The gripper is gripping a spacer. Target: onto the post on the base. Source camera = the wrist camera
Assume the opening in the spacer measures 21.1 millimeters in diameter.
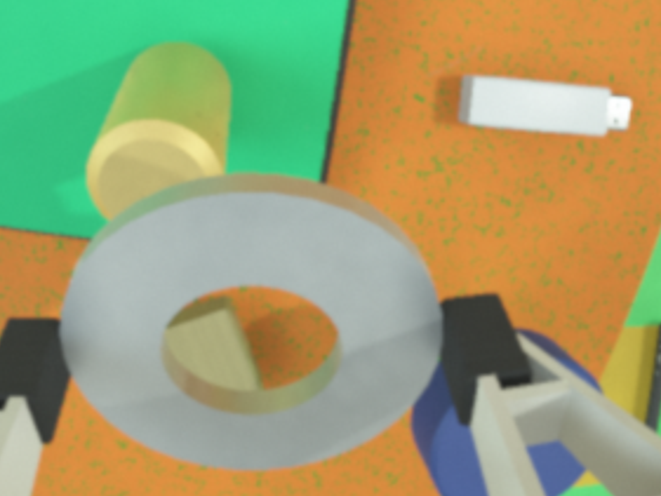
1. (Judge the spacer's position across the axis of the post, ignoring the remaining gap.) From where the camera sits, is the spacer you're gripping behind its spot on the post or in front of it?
Behind
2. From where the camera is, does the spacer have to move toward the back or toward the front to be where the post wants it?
front
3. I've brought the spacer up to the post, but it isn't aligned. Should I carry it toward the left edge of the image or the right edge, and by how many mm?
The left edge, 14.9 mm
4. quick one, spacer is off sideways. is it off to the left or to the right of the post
to the right
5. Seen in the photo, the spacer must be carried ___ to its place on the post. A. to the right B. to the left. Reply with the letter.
B
